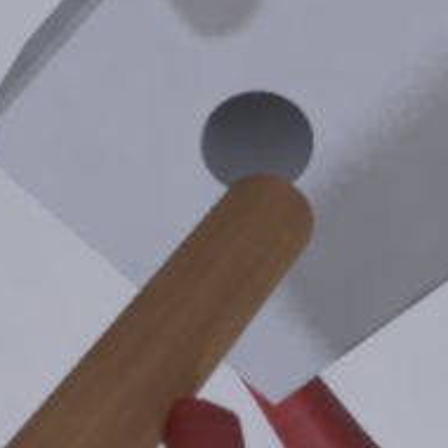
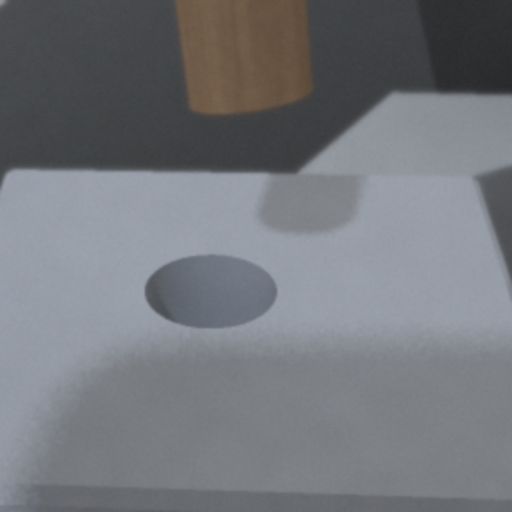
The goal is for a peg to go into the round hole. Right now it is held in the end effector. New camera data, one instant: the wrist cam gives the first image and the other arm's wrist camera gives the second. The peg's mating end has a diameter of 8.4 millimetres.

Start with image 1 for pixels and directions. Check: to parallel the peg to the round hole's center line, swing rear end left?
No
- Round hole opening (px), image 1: (256, 144)
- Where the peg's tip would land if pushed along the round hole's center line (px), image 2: (242, 299)
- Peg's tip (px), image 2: (250, 97)
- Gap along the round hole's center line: 16.5 mm
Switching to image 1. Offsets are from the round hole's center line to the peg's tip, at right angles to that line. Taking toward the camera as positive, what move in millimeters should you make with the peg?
-1.5 mm
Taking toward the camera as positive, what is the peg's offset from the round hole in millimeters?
1.5 mm
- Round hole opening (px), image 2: (210, 289)
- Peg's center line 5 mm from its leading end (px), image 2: (242, 18)
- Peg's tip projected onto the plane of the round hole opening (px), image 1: (285, 134)
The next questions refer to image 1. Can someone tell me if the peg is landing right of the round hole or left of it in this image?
It's landing right of it.
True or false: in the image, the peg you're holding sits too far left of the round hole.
False
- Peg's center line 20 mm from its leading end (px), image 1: (173, 334)
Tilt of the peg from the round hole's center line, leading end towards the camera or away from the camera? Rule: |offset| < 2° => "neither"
neither
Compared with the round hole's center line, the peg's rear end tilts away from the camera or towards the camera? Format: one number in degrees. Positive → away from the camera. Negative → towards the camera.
1
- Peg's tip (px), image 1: (266, 219)
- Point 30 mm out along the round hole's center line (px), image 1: (211, 311)
